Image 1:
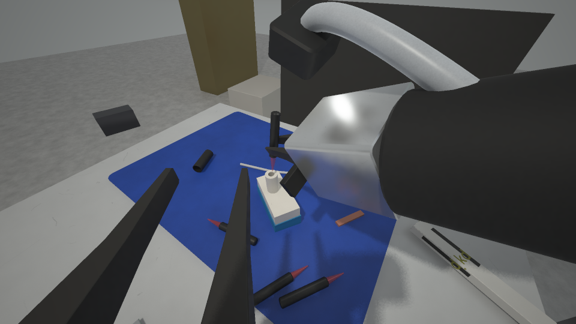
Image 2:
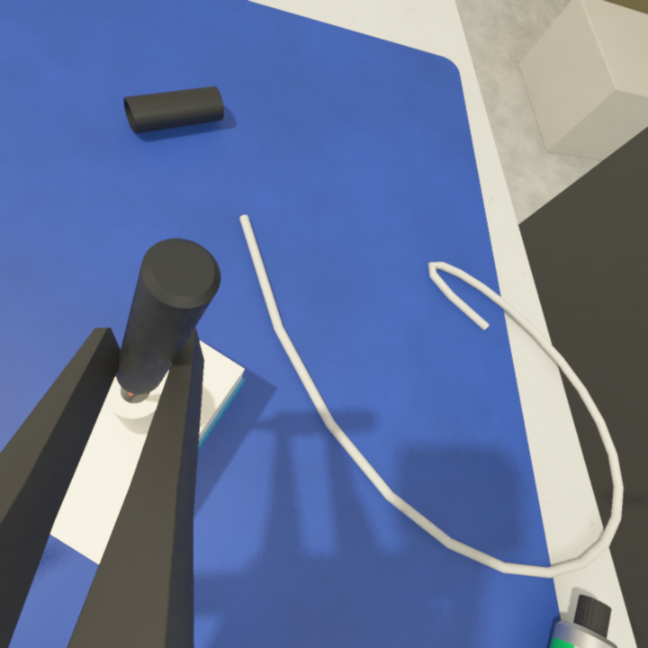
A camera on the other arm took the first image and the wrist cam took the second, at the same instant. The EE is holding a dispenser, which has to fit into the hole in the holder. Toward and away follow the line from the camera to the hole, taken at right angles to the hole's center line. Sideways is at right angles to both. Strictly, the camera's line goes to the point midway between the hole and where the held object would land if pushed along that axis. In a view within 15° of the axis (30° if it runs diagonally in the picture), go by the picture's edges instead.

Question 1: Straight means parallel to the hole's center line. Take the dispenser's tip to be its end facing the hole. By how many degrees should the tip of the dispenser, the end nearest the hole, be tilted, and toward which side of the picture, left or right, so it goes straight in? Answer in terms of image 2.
10° to the right
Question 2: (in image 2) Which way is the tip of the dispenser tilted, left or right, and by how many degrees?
Left, 10 degrees
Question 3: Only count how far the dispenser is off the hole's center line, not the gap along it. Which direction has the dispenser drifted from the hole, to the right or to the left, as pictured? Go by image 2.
It has drifted to the left.
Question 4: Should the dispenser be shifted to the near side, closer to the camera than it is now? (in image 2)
No
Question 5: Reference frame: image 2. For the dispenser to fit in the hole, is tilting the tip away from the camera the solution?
No
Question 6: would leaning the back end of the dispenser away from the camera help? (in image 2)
yes
